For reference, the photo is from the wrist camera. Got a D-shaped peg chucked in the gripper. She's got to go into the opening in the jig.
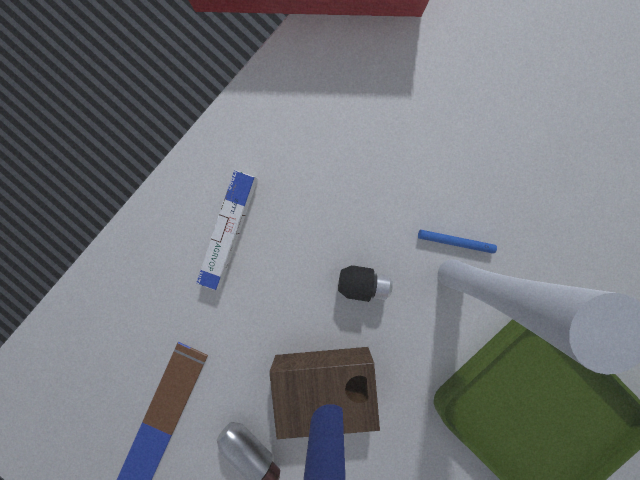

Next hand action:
Tilt the D-shaped peg's back end 2° to the right, pivoting on its tip. Twist it 5° anticlockwise, as seen from its back end. Move the D-shaped peg 18.0 mm to the right and 23.9 mm away from the viewer. Then push it straight in.
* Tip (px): (330, 424)
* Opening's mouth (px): (359, 389)
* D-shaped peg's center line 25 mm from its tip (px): (329, 471)
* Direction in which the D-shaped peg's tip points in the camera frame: [0.05, -0.03, 1.00]
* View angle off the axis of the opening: 32°
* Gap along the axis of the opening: 62.1 mm
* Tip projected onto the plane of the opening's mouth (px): (328, 359)
